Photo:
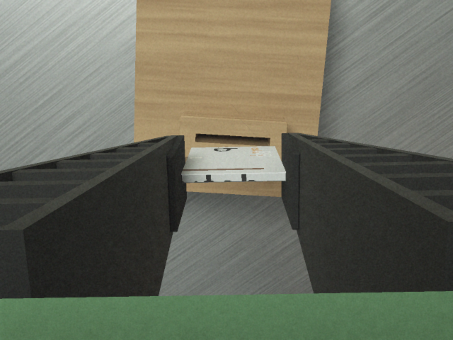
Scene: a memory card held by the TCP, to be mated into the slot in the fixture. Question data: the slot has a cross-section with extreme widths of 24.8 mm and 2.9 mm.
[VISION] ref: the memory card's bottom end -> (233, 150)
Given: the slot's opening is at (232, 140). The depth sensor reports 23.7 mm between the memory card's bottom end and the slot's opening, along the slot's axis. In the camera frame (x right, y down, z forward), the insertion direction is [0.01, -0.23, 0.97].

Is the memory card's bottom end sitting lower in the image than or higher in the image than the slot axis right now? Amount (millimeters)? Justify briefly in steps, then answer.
Leading end at (233, 150), slot at (232, 140)
Gap along the axis ≈ 23.7 mm
Pushed straight in, it lands at (232, 136)
Its miss has a component of 3.6 px up in the image
Scale that way ≈ 2.97 px/mm
Offset = 3.6 / 2.97 = 1.2 mm
=> 1.2 mm higher

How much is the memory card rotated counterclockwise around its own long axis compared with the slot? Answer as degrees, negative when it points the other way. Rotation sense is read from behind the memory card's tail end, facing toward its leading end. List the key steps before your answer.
Across its leading end, its midline runs from (191, 151) to (274, 149)
Matched to the slot, that would run from (191, 147) to (274, 152)
So it's rolled about 5° counterclockwise
=> +5
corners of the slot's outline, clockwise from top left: (195, 133), (270, 137), (269, 146), (195, 142)
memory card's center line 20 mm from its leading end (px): (233, 166)
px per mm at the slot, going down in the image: 3.0
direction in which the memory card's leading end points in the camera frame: [0.01, -0.23, 0.97]
